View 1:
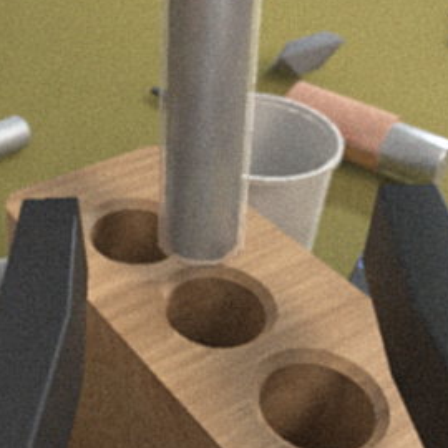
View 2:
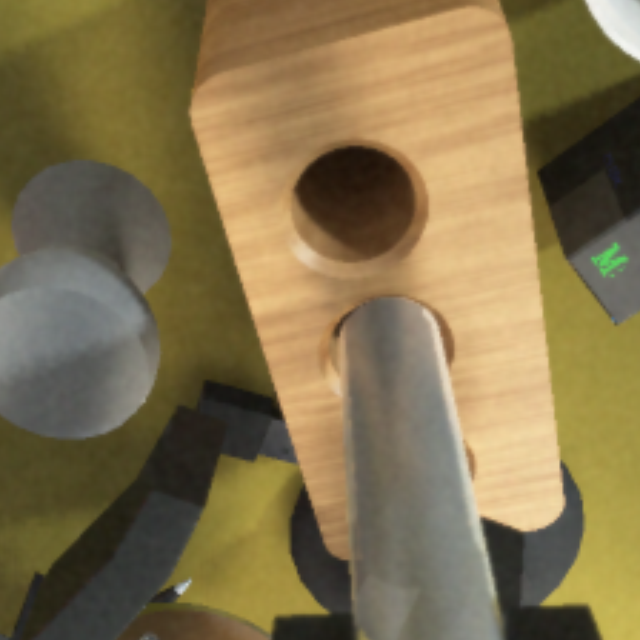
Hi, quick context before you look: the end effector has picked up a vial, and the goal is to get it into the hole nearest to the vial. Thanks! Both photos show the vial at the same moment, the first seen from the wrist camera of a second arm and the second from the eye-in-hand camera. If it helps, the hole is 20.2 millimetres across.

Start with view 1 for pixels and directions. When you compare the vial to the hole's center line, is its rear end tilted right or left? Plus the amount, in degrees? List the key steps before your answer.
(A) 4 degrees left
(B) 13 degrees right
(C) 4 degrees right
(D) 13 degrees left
Tip at x=200, y=246
30 mm back along its center line: x=206, y=107
If it were straight, that would be at x=215, y=115
The difference has a component of 10.7 px left
At about 5.57 px/mm, that's 10.7 / 5.57 = 1.9 mm
Its rear end leans asin(1.9 / 30) = 4° that way, so its tip points right
Answer: A
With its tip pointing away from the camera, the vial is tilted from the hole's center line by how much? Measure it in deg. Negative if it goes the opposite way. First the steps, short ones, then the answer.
Tip at x=200, y=246
30 mm back along its center line: x=206, y=107
If it were straight, that would be at x=215, y=115
The difference has a component of 8.4 px away from the camera
At about 2.71 px/mm, that's 8.4 / 2.71 = 3.1 mm
Its rear end leans asin(3.1 / 30) = 6° that way, so its tip points towards the camera
Answer: -6
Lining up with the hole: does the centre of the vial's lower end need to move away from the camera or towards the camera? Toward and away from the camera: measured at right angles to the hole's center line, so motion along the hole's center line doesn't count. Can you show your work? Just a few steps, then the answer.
View 1: tip at x=200, y=246, hole at x=216, y=303
View 2: tip at x=388, y=341, hole at x=386, y=354
Let g be the gap along the axis, d the offset away from view 1's camera, and s the offset to the right in view 1
s ≈ -4.4 mm
In view 1 it looks 10.8 mm out along the axis: 0.74 g + 0.67 d + 0.01 s = 10.8
In view 2 it looks -2.0 mm out along the axis: 0.56 g - 0.65 d + 0.51 s = -2.0
Solving: g = 8.4 mm, d = 6.9 mm
Answer: towards
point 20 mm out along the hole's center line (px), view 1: x=227, y=223
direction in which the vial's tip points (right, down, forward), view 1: [0.02, 0.89, 0.45]
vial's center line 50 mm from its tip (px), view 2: x=411, y=512
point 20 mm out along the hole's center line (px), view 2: x=392, y=423
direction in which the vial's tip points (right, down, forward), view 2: [0.03, -0.61, 0.79]
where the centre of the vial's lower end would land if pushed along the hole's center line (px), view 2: x=386, y=314
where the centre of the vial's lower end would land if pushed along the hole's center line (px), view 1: x=196, y=278
